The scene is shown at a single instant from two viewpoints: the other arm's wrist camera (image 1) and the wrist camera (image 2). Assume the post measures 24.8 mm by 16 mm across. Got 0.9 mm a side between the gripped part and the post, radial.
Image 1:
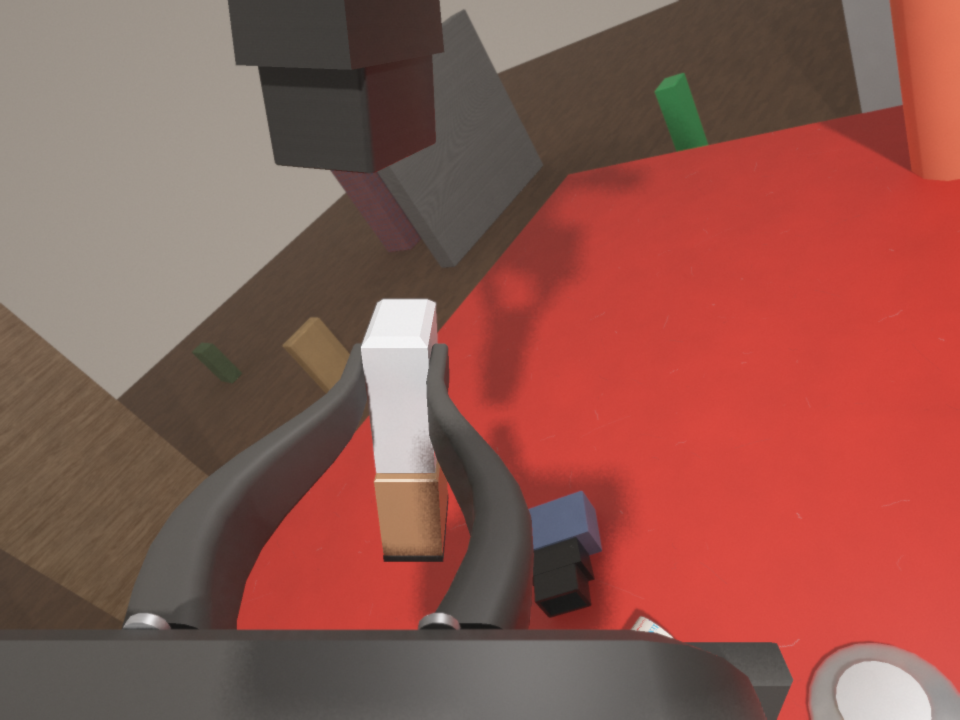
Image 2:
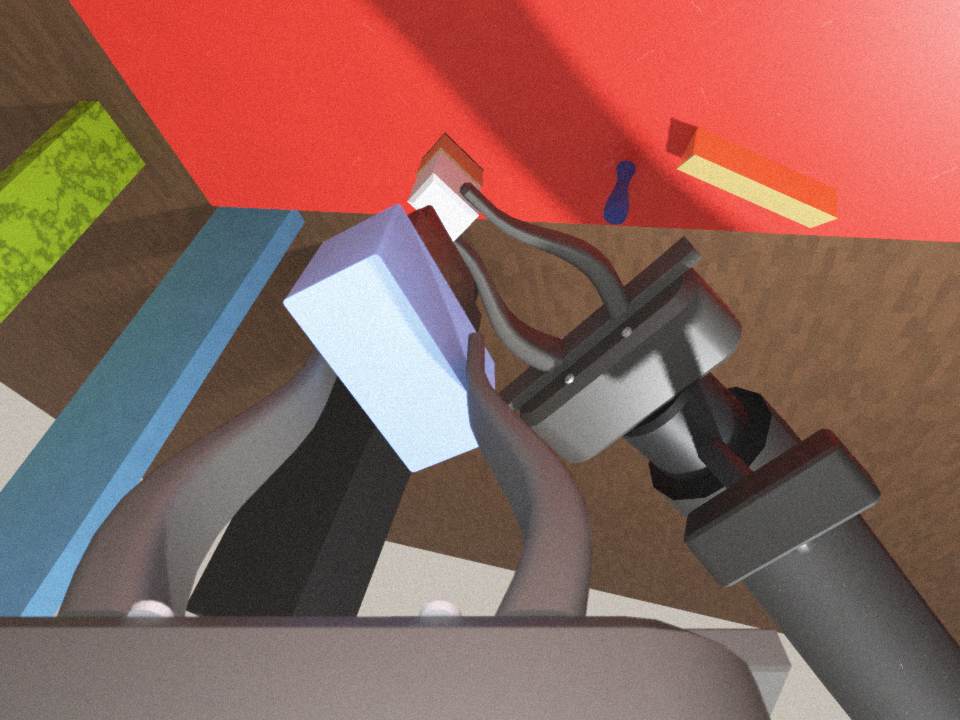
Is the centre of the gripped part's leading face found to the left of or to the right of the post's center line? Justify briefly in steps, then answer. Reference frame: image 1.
Leading end at (361, 152), post at (400, 316)
Gap along the axis ≈ 40.6 mm
Pushed straight on, it lands at (378, 317)
Its miss has a component of 21.8 px to the left
Scale that way ≈ 3.98 px/mm
Offset = 21.8 / 3.98 = 5.5 mm
Answer: Left
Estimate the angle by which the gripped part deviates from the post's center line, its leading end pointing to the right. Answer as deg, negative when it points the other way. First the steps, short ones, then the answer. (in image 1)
Leading end at (361, 152)
20 mm back along its center line: (350, 51)
If it were straight, that would be at (350, 51)
The difference has a component of 0.0 px to the left
At about 5.0 px/mm, that's 0.0 / 5.0 = 0.0 mm
Its tail end leans asin(0.0 / 20) = 0° that way
Answer: 0
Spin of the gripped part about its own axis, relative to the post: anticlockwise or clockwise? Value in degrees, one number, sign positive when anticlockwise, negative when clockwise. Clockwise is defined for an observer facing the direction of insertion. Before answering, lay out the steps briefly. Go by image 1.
Across its leading end, its midline runs from (315, 149) to (408, 156)
Matched to the post, that would run from (308, 152) to (413, 152)
So it's rolled about 19° clockwise
Answer: -19
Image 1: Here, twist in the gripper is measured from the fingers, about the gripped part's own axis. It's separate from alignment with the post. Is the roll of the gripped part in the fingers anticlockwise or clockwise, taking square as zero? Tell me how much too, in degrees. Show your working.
Across its leading end, its midline runs from (315, 149) to (408, 156)
Square in the fingers, that would run from (332, 145) to (392, 161)
So it's rolled about 27° anticlockwise
Answer: 27° anticlockwise
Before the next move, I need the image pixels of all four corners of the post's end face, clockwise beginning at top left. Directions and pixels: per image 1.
(382, 299), (427, 299), (419, 336), (369, 336)
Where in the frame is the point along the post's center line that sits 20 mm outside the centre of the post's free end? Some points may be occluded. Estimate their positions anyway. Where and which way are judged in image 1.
(393, 241)
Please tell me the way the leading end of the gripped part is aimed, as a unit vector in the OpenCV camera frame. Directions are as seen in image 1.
[0.00, 0.86, 0.51]
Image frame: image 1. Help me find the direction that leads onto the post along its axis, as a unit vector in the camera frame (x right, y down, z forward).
[0.00, 0.86, 0.51]
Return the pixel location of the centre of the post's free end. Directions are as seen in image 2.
(443, 210)
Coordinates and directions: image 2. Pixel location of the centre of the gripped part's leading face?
(425, 257)
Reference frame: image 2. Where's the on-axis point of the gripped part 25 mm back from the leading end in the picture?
(418, 287)
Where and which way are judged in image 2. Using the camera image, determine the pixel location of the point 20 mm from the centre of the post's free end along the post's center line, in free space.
(439, 226)
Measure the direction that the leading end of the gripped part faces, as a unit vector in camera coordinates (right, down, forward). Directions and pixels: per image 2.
[0.00, -0.52, 0.86]
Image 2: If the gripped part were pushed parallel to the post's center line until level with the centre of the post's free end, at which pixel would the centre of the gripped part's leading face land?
(434, 220)
